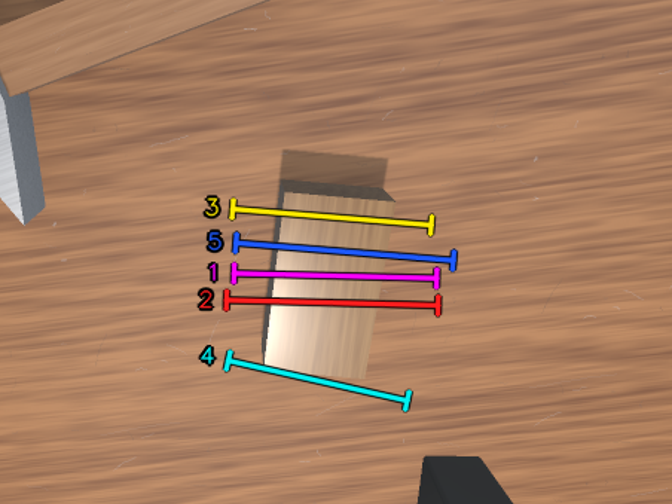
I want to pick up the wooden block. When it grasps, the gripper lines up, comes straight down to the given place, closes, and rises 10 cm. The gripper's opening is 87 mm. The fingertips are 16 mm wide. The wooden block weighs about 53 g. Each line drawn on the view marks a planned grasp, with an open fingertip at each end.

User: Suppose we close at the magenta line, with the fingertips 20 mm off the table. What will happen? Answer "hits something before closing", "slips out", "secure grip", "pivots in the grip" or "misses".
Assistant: secure grip
